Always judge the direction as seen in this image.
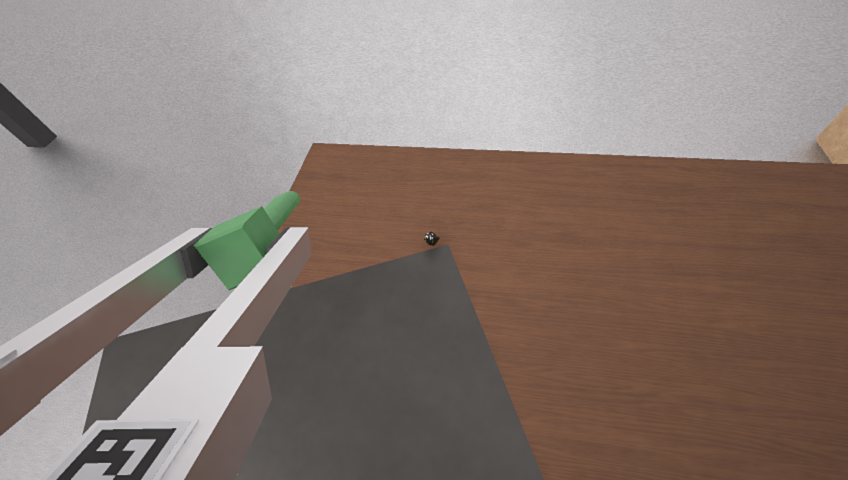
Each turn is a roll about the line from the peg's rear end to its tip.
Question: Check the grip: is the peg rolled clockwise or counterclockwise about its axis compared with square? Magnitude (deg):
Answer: Counterclockwise, 23.0 deg
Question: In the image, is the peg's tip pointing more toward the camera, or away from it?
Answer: Away
